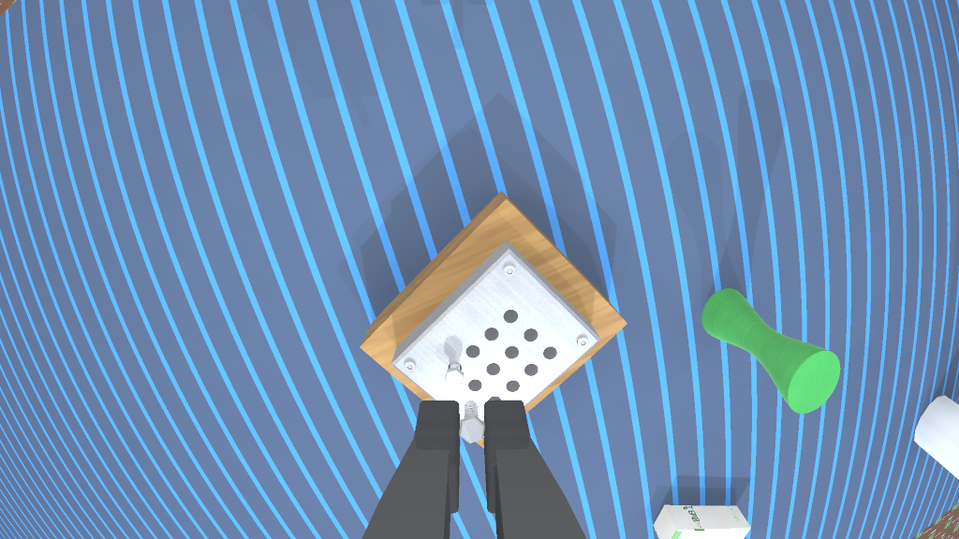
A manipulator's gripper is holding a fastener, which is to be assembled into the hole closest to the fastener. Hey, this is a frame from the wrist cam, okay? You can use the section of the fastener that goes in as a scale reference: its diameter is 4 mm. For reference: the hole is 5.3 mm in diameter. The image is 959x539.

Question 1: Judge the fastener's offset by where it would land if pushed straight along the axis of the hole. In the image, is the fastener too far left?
Yes

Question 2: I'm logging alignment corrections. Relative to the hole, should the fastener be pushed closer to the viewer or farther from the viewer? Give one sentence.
It should be pushed farther from the viewer.

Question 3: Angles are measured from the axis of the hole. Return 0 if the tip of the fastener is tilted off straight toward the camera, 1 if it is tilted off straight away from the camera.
1

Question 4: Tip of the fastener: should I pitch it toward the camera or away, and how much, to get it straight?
Toward, 15°
